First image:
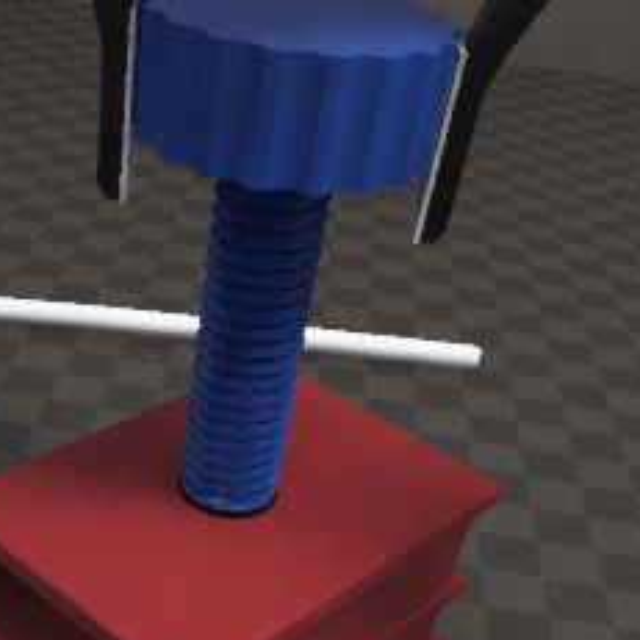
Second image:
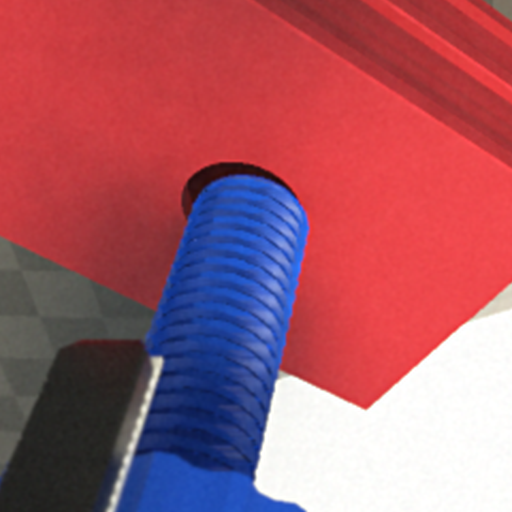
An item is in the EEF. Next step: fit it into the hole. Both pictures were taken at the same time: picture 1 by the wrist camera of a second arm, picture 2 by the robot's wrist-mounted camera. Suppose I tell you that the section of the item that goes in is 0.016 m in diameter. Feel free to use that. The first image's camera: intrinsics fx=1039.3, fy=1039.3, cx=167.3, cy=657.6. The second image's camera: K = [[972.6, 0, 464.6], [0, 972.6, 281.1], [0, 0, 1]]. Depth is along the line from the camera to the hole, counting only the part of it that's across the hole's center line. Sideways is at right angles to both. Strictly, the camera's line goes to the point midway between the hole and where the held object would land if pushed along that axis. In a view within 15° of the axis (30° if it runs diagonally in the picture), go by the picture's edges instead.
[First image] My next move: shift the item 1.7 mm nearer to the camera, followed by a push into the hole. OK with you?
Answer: No. That move goes the wrong way. Move the item 1.7 mm further from the camera. Then push it straight in.
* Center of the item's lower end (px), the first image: (227, 486)
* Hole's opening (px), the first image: (227, 488)
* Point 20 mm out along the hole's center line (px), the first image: (244, 379)
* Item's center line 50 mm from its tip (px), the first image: (276, 165)
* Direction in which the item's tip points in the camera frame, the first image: [-0.09, 0.72, 0.69]
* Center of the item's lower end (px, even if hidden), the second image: (251, 217)
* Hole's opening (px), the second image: (242, 210)
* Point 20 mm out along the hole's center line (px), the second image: (212, 312)
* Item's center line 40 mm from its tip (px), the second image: (185, 455)
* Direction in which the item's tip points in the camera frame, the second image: [0.02, -0.69, 0.73]
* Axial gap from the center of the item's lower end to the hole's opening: 1.6 mm
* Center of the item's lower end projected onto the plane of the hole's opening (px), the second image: (253, 210)
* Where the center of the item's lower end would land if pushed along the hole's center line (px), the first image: (226, 494)
